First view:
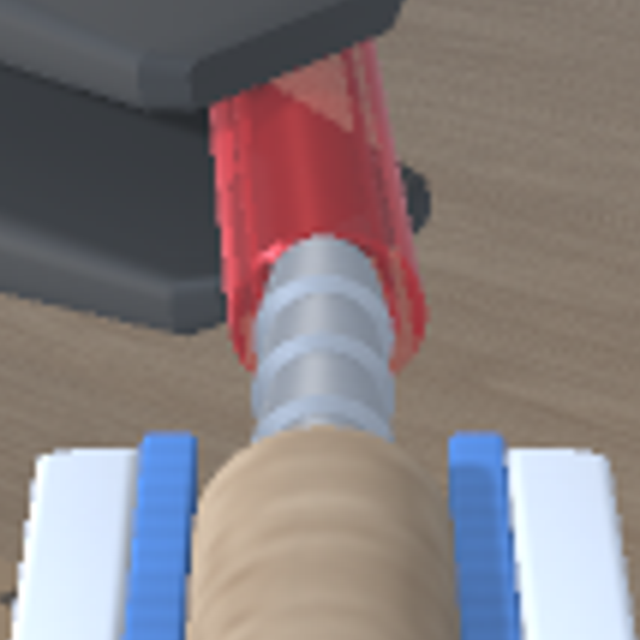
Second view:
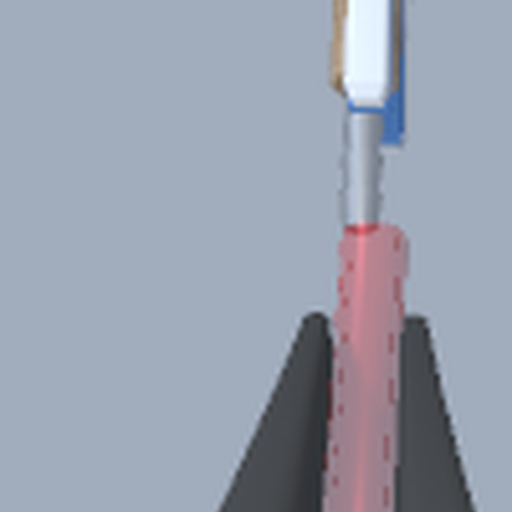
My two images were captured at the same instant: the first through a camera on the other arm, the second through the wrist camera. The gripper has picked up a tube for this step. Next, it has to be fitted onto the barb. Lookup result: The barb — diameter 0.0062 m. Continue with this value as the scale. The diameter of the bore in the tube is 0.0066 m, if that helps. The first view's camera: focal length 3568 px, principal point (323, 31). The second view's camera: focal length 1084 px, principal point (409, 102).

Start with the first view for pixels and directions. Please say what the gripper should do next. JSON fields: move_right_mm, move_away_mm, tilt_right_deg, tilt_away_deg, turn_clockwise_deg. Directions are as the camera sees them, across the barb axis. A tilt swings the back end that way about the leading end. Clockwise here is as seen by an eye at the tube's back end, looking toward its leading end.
{"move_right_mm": -0.2, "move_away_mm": -2.1, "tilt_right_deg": 4, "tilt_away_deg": 1, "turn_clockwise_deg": 0}
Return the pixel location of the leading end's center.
(328, 321)
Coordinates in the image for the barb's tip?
(323, 284)
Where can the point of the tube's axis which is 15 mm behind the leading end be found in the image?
(307, 175)
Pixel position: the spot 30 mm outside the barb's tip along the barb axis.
(323, 26)
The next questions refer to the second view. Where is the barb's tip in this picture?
(359, 229)
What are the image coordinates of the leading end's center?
(375, 232)
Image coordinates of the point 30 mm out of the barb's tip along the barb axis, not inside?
(352, 455)
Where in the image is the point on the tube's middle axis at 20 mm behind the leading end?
(366, 377)
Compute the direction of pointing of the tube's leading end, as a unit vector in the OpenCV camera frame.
[0.04, -0.89, 0.46]
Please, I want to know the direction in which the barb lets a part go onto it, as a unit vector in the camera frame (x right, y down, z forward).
[0.01, -0.91, 0.40]
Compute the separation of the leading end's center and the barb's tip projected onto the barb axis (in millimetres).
0.4
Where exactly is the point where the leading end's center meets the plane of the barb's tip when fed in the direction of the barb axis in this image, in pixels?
(375, 229)
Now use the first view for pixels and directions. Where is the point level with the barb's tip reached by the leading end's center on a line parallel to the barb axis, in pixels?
(328, 326)
